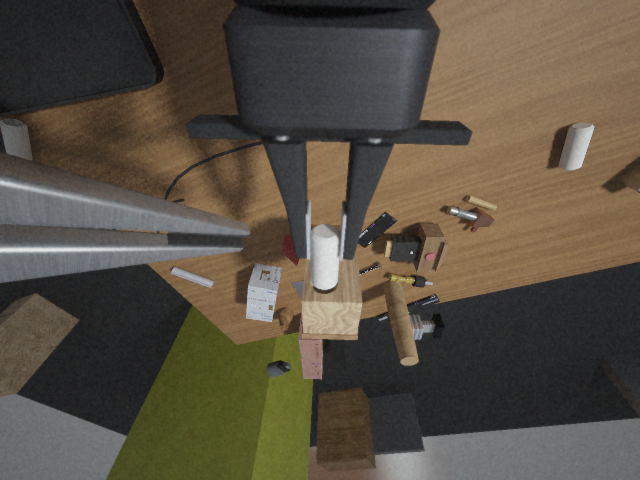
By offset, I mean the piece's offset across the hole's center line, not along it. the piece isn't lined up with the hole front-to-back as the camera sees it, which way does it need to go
back, away from the camera
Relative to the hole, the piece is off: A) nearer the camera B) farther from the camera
A
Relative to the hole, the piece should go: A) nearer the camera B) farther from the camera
B
